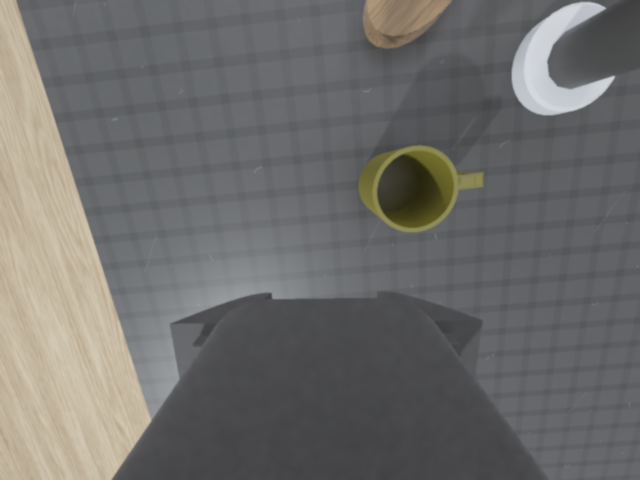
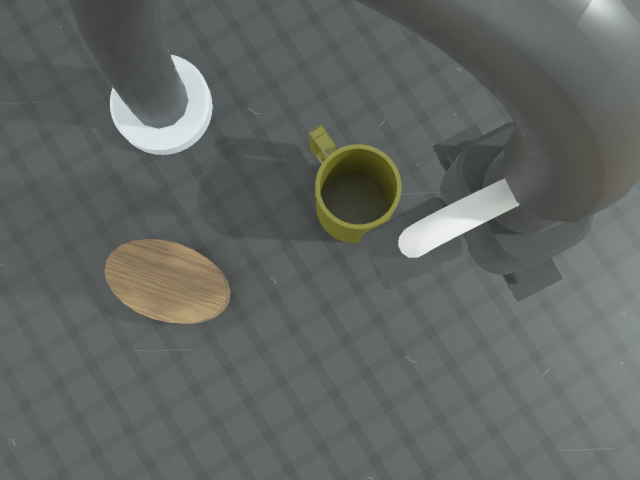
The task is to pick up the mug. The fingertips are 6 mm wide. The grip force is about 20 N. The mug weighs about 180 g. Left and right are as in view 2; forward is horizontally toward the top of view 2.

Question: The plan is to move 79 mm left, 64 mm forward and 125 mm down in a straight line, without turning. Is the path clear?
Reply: No.
